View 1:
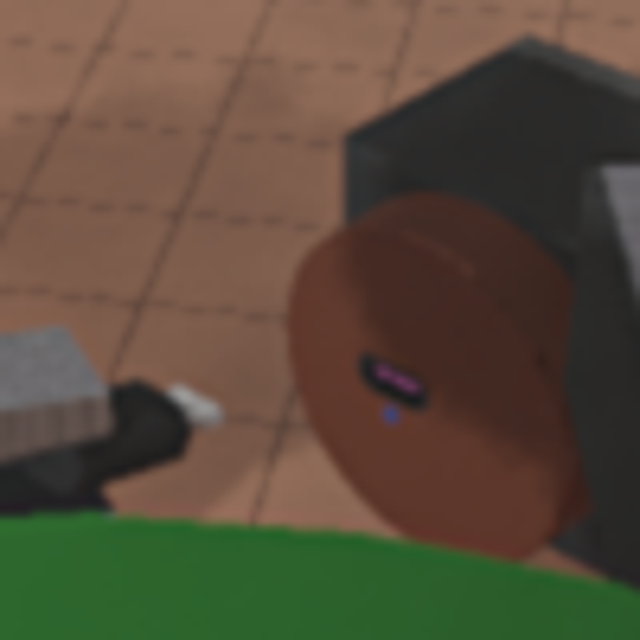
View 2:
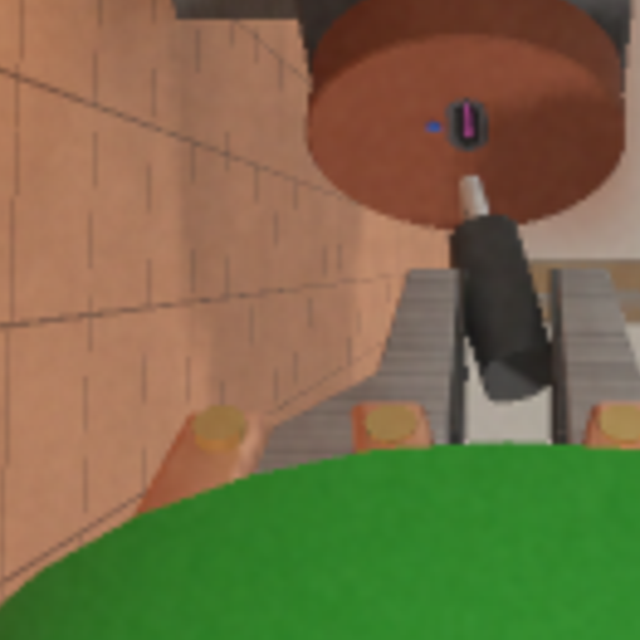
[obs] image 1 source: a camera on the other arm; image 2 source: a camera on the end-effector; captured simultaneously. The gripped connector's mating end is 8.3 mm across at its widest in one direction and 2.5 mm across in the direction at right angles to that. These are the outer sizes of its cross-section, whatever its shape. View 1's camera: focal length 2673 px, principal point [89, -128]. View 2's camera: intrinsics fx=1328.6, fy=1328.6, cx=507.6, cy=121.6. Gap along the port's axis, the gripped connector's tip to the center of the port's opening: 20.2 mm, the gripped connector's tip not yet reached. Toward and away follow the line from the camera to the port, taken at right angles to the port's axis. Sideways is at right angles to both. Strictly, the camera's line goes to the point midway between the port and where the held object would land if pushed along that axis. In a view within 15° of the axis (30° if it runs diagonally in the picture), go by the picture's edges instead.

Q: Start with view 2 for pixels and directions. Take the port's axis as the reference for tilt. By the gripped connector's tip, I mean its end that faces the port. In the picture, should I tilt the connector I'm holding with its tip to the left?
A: No
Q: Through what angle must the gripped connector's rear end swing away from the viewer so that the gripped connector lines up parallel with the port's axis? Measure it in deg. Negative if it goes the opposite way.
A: 2
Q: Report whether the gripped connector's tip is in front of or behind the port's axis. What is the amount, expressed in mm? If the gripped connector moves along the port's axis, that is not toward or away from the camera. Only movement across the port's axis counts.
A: in front, 12.6 mm
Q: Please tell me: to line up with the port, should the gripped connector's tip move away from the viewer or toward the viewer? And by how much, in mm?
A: away, 12.6 mm
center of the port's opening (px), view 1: [392, 383]
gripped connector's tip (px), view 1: [199, 406]
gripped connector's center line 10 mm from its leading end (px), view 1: [139, 424]
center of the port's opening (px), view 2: [467, 125]
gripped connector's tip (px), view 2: [469, 194]
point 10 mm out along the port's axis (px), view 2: [465, 185]
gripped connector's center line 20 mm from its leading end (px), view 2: [508, 339]
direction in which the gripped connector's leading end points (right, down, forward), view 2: [-0.23, -0.75, 0.61]
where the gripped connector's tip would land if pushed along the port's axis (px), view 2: [472, 64]
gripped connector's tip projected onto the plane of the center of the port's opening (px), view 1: [314, 336]
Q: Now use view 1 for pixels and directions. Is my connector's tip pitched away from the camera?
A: Yes.
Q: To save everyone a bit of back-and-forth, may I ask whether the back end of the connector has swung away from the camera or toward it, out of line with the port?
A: Toward
